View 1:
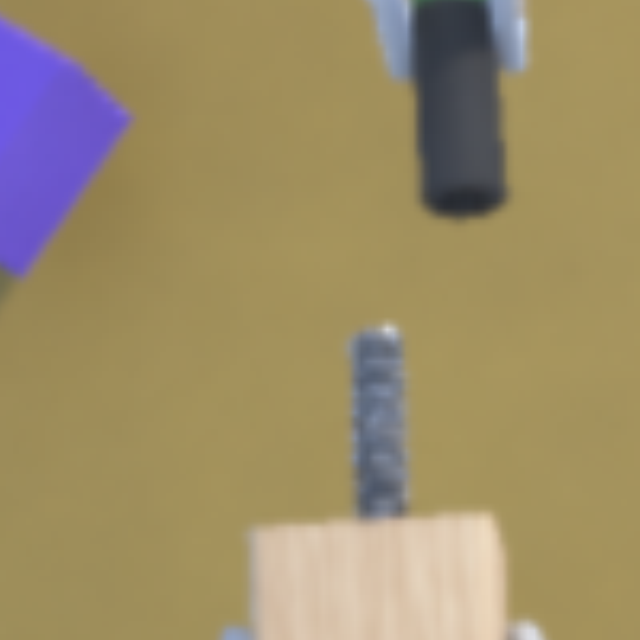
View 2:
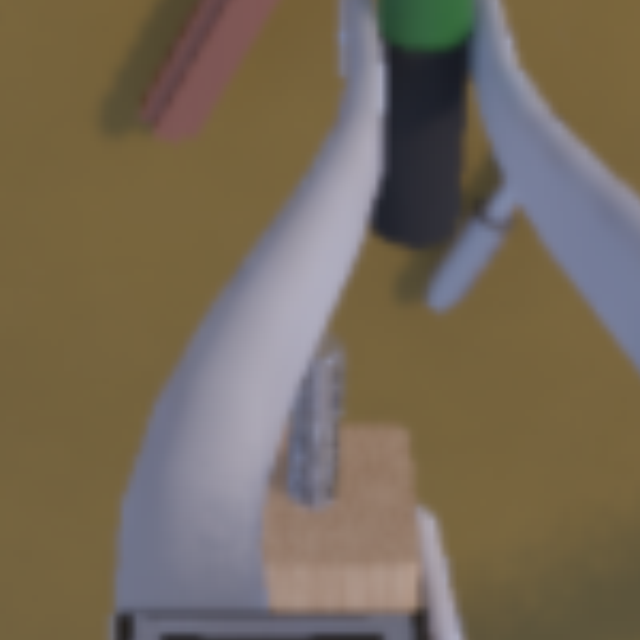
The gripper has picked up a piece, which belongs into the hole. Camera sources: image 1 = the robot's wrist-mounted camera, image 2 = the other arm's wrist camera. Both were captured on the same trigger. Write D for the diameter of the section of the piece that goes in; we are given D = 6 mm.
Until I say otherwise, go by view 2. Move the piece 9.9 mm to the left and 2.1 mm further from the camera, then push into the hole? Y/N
No. That move goes the wrong way. Shift the piece 9.9 mm to the right and 2.1 mm further from the camera. Then slide it straight in.

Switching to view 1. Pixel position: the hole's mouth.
[464, 203]

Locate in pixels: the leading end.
[376, 337]

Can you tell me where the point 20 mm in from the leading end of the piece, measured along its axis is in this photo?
[382, 518]

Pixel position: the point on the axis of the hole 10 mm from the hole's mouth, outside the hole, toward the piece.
[468, 286]

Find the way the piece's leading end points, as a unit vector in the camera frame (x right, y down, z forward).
[-0.01, -0.98, 0.21]

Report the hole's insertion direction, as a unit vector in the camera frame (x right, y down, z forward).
[-0.01, -0.98, 0.21]

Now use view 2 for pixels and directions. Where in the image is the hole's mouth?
[413, 224]

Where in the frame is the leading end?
[316, 345]

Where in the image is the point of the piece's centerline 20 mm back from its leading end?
[313, 474]

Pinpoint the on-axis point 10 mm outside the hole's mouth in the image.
[408, 298]

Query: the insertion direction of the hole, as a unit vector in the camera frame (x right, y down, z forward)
[0.00, -0.90, -0.43]

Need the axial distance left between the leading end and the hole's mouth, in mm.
15.6

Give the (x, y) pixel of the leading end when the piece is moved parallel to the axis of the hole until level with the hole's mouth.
[319, 232]

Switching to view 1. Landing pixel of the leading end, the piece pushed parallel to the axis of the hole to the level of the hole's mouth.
[371, 205]

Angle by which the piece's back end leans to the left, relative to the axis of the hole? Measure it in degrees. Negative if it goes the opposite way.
0
